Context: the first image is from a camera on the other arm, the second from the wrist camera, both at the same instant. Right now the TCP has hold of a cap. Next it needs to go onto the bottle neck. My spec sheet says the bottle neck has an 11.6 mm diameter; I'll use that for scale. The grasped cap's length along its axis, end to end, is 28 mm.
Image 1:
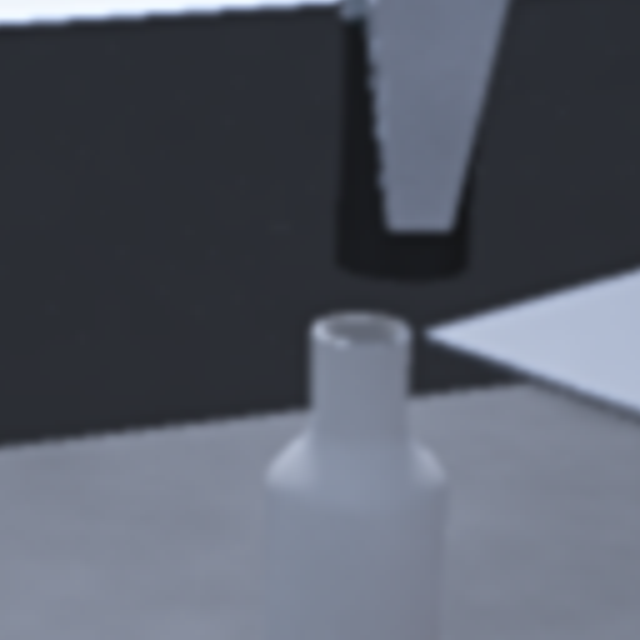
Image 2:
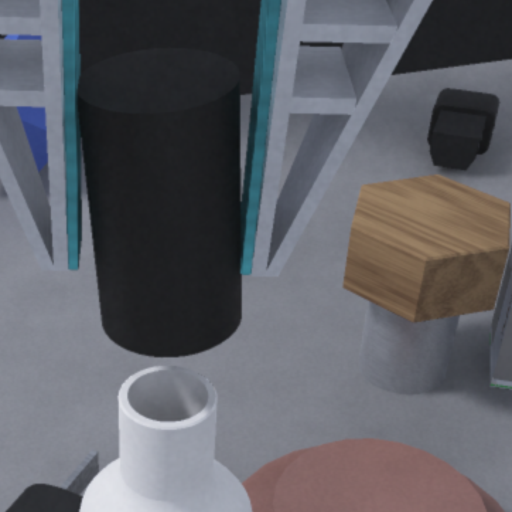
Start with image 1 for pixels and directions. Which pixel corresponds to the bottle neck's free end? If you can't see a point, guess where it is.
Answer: (361, 329)
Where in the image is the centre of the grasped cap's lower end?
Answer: (401, 266)
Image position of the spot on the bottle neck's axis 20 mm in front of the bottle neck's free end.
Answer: (367, 165)
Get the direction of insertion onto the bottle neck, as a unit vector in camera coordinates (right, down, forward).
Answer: [-0.02, 0.91, 0.42]
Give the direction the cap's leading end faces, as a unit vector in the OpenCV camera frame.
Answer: [-0.03, 0.93, 0.35]
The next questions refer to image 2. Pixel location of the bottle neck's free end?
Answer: (167, 395)
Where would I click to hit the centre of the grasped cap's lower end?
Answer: (171, 317)
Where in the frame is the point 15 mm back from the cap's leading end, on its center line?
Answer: (164, 199)
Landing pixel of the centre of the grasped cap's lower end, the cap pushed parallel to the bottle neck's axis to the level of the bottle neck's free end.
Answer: (170, 371)
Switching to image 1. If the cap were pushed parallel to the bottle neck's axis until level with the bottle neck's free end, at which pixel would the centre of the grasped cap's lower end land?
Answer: (399, 330)
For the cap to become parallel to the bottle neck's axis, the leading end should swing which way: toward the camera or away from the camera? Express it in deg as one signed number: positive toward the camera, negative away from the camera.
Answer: -4
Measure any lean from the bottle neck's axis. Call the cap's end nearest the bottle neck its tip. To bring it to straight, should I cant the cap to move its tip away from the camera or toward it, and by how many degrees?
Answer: Tip away from the camera, 4°
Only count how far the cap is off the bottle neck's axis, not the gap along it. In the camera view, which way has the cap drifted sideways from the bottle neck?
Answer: To the right
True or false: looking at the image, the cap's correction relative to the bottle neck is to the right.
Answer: False
